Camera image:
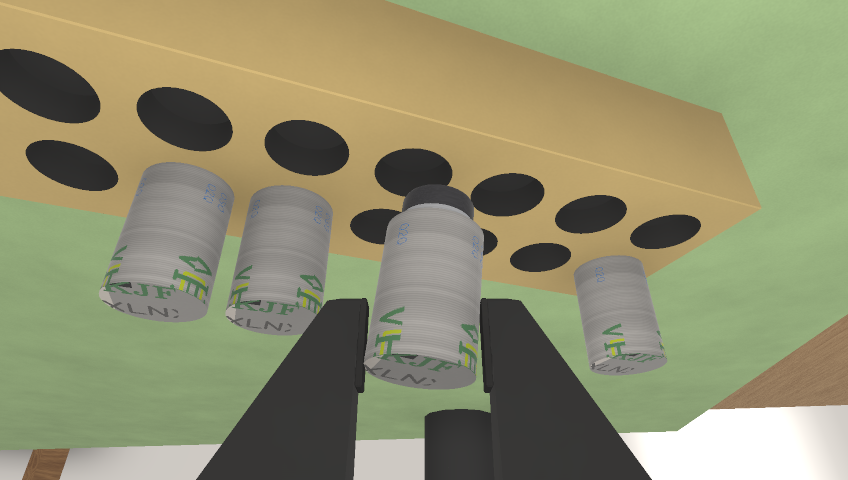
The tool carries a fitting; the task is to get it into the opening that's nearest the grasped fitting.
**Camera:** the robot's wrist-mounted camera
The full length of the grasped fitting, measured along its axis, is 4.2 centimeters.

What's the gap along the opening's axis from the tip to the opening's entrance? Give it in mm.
9.8 mm

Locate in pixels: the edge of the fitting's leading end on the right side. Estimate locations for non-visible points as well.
[472, 208]

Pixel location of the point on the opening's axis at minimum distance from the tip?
[413, 205]

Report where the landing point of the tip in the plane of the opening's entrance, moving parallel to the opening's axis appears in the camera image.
[438, 174]

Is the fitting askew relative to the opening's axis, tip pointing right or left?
right

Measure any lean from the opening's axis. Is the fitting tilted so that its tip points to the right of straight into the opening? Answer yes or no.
yes

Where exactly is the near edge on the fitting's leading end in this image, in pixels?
[439, 184]

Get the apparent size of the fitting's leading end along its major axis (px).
67 px

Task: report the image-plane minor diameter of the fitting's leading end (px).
39 px

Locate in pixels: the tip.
[438, 205]

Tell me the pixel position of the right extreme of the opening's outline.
[452, 174]

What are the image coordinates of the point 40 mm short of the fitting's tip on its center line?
[420, 361]

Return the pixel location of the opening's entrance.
[413, 174]

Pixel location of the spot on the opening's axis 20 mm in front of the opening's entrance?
[412, 240]

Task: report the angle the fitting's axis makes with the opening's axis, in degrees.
6°

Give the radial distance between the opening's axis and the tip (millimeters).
6.4 mm
